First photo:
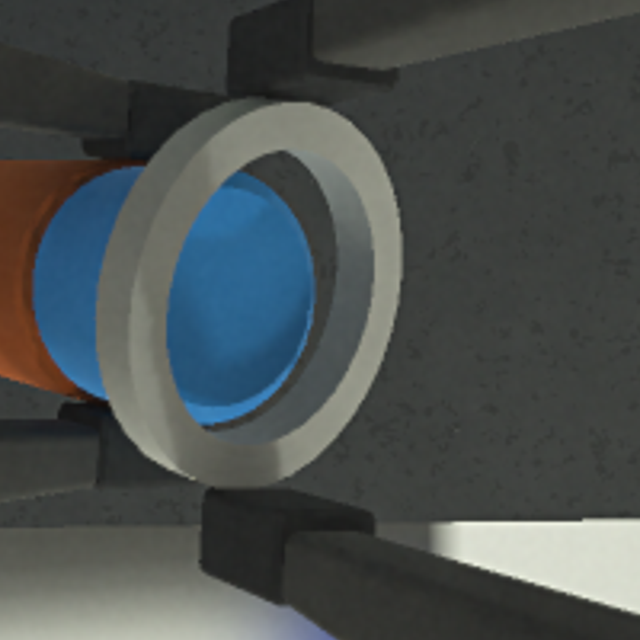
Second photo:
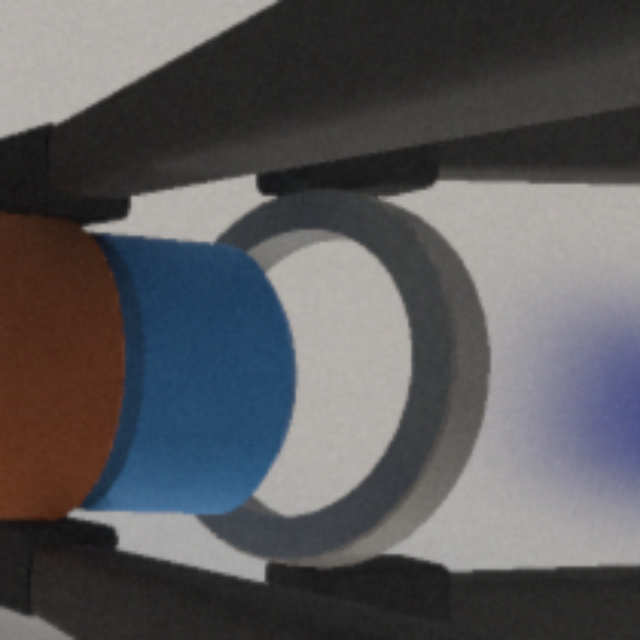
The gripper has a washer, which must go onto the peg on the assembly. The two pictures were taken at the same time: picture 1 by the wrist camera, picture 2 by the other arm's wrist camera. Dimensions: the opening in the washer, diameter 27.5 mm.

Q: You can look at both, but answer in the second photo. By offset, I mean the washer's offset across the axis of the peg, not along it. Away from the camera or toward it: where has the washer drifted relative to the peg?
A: Toward it
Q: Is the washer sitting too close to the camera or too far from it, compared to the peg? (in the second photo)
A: Too close
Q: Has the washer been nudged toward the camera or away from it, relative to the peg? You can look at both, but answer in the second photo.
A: Toward it
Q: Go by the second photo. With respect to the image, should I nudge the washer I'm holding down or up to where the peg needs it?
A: down
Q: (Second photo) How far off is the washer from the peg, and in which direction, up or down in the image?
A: 1 mm up
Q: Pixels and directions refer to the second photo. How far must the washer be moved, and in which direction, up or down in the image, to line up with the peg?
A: 1 mm down
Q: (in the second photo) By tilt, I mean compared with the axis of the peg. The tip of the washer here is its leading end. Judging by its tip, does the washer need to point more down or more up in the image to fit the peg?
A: down
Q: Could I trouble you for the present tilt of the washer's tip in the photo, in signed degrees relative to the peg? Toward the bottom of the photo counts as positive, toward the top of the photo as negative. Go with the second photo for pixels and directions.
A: -7°
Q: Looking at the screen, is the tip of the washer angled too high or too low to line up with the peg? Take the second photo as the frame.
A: Too high
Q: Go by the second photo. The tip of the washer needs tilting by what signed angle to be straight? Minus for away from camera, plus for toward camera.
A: -13°
